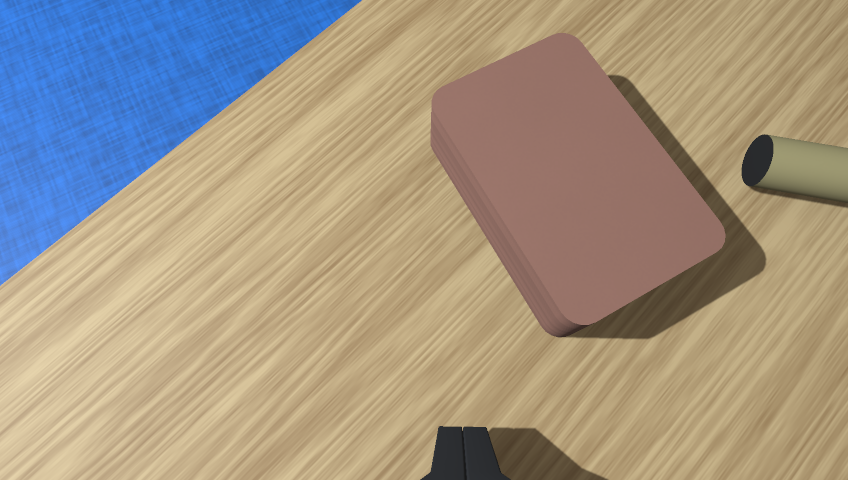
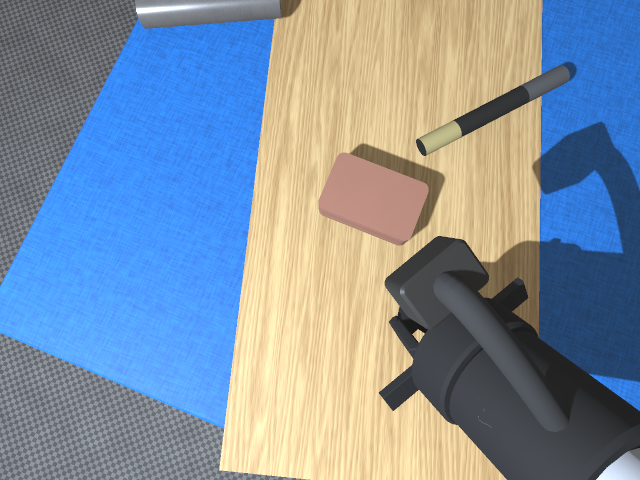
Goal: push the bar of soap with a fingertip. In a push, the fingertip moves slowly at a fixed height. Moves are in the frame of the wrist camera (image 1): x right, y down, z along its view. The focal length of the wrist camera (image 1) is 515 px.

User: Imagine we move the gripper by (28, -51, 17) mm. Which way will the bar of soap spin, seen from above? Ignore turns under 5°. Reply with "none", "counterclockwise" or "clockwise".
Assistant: counterclockwise
